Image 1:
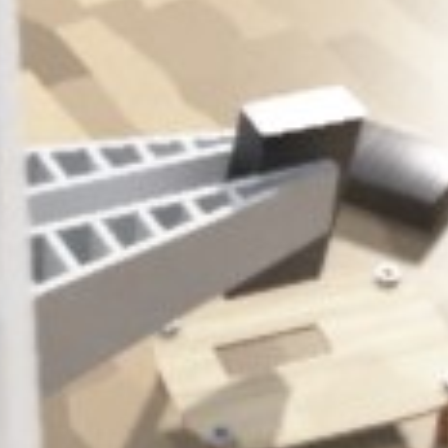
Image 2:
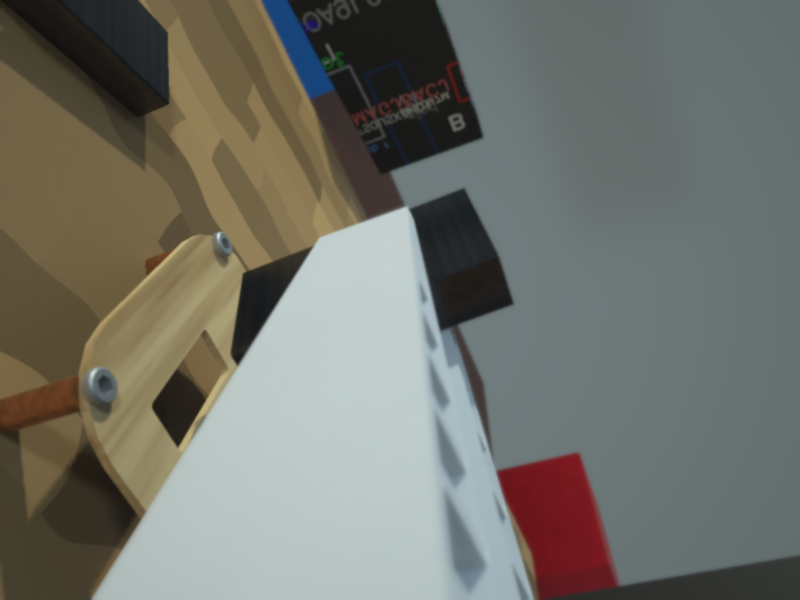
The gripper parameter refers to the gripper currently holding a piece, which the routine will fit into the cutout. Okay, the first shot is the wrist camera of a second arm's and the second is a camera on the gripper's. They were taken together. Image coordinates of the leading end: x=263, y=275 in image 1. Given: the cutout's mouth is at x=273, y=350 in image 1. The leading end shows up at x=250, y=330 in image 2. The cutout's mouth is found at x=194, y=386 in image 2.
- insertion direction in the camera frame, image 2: [-0.93, 0.28, 0.25]
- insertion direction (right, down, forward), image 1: [0.02, 0.73, 0.68]
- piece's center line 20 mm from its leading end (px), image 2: x=366, y=287

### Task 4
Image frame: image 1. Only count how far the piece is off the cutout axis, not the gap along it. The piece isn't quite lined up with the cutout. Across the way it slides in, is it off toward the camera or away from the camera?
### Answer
away

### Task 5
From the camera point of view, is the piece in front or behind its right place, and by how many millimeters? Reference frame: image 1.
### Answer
Behind, 6 mm
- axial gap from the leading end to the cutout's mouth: 15 mm

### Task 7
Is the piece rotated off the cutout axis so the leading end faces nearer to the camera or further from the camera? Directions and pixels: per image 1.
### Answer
nearer

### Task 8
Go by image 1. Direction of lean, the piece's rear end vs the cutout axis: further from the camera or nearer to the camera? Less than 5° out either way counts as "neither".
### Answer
neither
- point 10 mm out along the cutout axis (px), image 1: x=275, y=314
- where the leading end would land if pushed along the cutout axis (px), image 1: x=260, y=328

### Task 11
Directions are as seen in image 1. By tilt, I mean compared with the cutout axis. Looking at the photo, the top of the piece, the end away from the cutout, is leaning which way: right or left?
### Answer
right

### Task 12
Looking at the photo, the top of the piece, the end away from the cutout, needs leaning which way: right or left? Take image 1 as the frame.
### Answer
left
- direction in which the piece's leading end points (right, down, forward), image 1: [-0.13, 0.75, 0.65]
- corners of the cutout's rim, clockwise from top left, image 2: x=205, y=328, x=229, y=370, x=181, y=454, x=149, y=406
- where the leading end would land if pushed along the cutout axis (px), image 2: x=173, y=354

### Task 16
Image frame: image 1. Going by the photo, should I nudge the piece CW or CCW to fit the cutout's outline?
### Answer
Nudge it 10° CW.
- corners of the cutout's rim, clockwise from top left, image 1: x=211, y=346, x=317, y=322, x=335, y=353, x=227, y=378
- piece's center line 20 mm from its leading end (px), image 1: x=282, y=196
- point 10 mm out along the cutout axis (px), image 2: x=245, y=371

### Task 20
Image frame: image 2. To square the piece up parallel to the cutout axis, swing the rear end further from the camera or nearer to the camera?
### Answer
nearer
